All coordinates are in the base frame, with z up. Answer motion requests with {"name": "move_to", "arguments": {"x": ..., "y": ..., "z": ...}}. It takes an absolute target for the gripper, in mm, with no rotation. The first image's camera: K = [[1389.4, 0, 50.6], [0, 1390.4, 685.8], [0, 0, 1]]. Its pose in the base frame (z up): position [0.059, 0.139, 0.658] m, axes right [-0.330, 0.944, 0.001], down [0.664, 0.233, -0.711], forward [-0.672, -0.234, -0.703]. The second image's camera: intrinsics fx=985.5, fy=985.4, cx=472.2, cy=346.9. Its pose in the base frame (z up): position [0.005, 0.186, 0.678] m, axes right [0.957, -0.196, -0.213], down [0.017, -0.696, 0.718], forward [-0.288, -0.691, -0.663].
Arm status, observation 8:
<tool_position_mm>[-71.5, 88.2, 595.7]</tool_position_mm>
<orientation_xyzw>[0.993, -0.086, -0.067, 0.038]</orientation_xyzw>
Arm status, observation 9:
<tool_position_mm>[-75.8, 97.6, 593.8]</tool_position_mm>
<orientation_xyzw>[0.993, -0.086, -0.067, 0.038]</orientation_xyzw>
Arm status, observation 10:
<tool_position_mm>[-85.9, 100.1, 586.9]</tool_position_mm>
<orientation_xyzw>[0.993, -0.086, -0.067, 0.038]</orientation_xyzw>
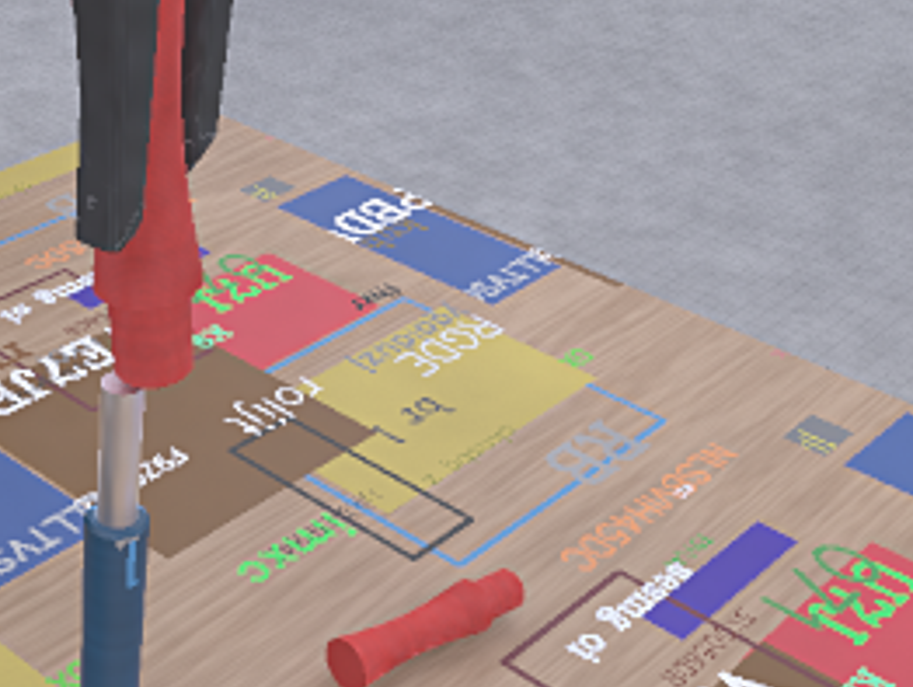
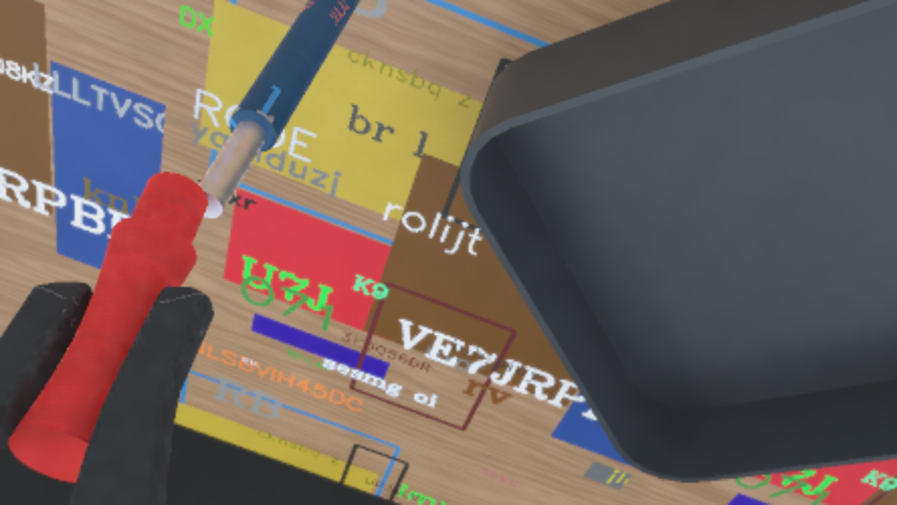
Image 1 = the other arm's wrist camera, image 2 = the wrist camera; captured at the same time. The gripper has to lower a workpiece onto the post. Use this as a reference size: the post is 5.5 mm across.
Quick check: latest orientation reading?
[0.993, -0.086, -0.067, 0.038]
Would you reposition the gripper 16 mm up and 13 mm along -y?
{"name": "move_to", "arguments": {"x": -85.9, "y": 87.1, "z": 602.9}}
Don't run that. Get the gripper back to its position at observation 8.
{"name": "move_to", "arguments": {"x": -71.5, "y": 88.2, "z": 595.7}}
